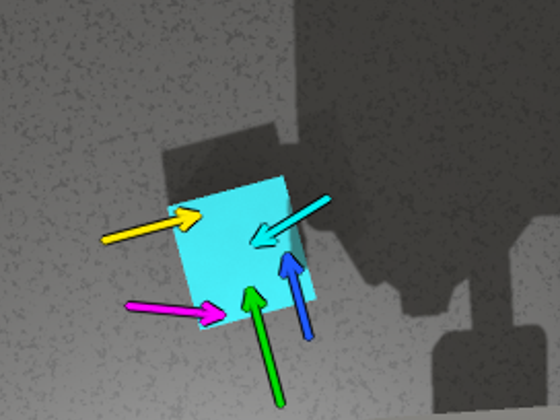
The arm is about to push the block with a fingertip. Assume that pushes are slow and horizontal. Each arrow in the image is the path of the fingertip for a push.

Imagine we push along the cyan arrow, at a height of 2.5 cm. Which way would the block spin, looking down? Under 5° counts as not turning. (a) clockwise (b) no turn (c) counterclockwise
b
